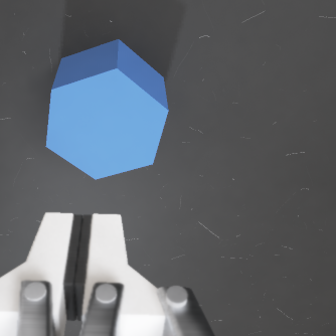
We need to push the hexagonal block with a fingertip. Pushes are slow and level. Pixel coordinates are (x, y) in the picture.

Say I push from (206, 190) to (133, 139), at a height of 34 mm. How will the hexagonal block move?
It slides along with almost no turn.
